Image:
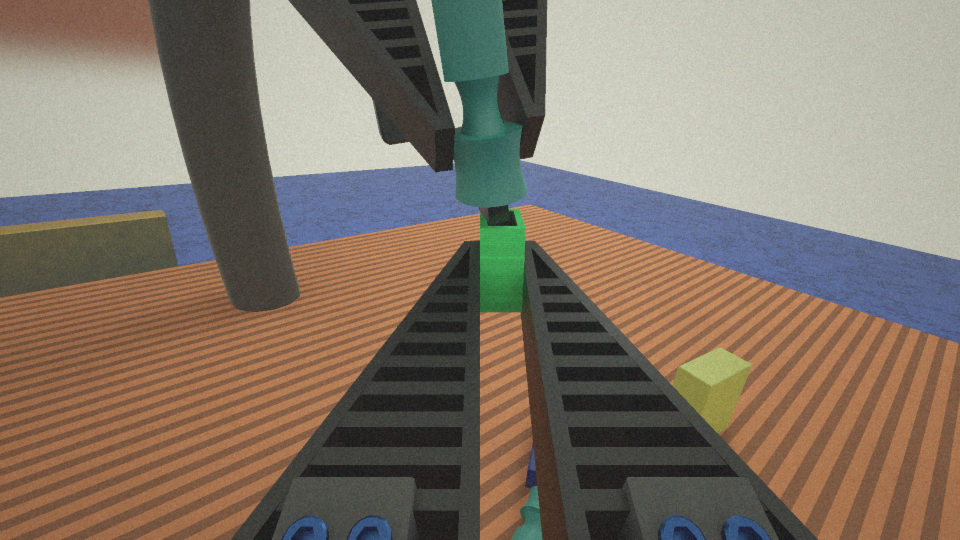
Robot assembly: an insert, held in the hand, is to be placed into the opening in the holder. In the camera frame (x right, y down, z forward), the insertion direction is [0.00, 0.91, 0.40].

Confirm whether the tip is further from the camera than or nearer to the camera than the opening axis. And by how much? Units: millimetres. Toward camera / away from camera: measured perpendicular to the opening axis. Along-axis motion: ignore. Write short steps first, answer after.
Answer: Tip at (493,216), opening at (501,217)
Gap along the axis ≈ 0.7 mm
Pushed straight in, it lands at (493,218)
Its miss has a component of 1.1 px nearer to the camera
Scale that way ≈ 1.08 px/mm
Offset = 1.1 / 1.08 = 1.0 mm
Answer: Nearer, 1.0 mm

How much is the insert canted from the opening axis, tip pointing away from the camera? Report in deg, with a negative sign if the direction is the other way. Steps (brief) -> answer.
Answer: If it were straight, the insert would be seen about 74° from end-on
It's seen about 69° from end-on
Its tail end leans 74 - 69 = 5° nearer to the camera, so its tip points further from the camera
Answer: 5

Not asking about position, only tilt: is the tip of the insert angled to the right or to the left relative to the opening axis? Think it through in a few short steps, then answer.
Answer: Tip at (493,216)
30 mm back along its center line: (478,95)
If it were straight, that would be at (495,93)
The difference has a component of 16.9 px to the left
At about 4.26 px/mm, that's 16.9 / 4.26 = 4.0 mm
Its tail end leans asin(4.0 / 30) = 8° that way, so its tip points to the right
Answer: Right

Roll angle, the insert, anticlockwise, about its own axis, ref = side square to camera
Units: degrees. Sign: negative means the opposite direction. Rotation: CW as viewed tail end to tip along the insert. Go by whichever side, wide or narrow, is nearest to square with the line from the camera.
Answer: 12

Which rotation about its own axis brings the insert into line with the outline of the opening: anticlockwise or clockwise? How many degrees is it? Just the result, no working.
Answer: Clockwise, 13 deg

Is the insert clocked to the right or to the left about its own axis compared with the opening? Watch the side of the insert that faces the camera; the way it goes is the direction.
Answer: Right

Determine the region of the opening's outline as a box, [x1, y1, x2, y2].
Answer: [487, 210, 516, 225]

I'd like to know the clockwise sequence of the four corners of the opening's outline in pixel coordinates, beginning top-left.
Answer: (487,210), (512,210), (516,225), (488,225)

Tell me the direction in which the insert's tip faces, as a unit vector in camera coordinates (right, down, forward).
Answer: [0.14, 0.87, 0.47]
